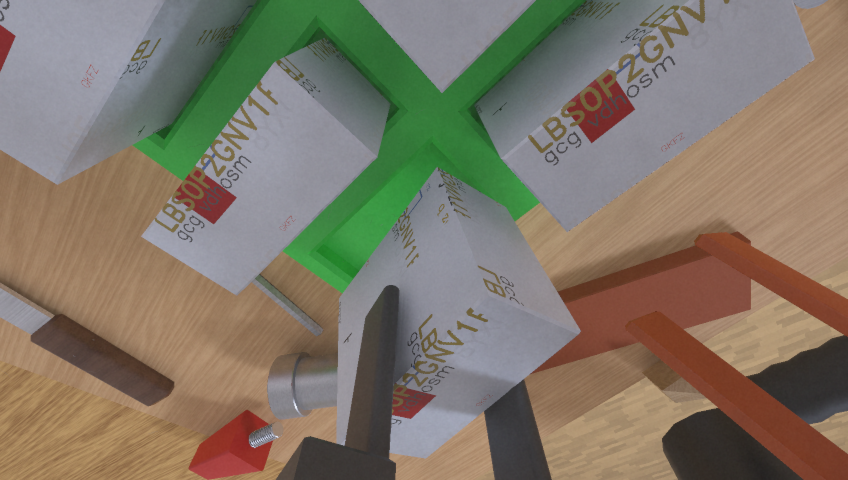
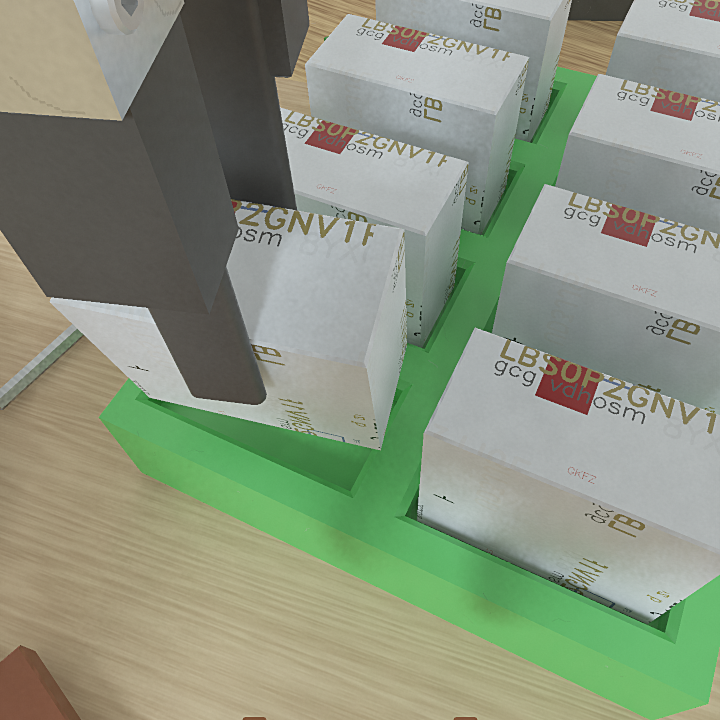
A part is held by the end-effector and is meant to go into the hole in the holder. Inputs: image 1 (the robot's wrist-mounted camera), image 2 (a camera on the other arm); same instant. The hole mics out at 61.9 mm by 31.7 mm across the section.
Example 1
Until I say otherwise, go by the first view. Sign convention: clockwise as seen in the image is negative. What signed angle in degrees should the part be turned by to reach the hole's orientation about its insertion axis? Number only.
-11

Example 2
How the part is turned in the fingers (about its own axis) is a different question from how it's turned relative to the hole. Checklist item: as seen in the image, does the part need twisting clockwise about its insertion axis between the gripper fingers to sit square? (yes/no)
No

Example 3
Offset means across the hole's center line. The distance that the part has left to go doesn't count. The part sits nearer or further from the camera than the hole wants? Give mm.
Nearer, 3 mm.

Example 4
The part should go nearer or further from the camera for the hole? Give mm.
Further, 3 mm.

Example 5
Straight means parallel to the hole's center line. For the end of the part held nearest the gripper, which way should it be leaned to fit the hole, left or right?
left

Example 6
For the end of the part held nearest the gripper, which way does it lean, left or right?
right

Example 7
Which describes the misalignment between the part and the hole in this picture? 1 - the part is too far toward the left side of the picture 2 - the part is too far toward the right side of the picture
2

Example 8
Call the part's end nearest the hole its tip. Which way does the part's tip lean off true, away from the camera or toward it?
Toward

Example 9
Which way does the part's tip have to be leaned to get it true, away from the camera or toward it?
Away

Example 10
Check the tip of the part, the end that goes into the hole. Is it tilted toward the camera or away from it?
Toward the camera
